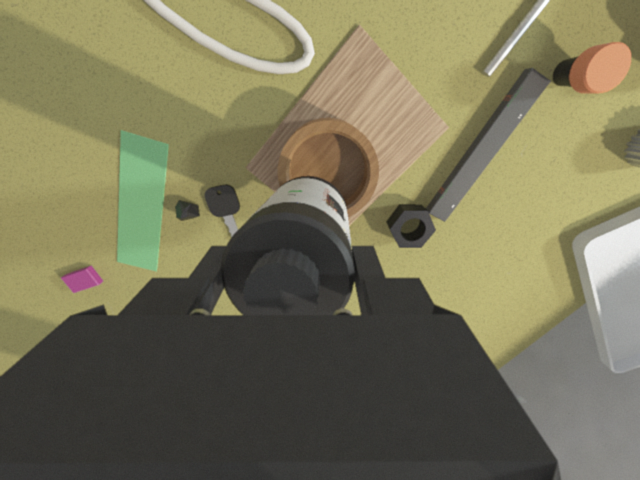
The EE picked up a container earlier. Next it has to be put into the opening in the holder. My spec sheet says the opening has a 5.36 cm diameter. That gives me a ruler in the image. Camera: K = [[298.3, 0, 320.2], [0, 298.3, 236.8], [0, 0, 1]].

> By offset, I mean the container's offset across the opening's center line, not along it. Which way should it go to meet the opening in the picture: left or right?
Right
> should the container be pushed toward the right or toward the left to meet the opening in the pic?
toward the right
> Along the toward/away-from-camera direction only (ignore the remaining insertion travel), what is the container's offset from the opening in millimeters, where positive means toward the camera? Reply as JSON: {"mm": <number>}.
{"mm": -23.3}
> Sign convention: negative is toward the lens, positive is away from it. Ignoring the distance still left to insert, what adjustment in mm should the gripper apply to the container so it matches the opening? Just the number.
-23.3
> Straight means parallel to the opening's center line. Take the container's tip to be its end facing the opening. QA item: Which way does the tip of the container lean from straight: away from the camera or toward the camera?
The tip leans 5° away from the camera.
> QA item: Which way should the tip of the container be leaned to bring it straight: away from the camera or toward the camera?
The tip should be leaned 5° toward the camera.
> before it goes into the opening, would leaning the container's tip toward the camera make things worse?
no
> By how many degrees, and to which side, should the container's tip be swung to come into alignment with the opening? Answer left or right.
3 degrees, left
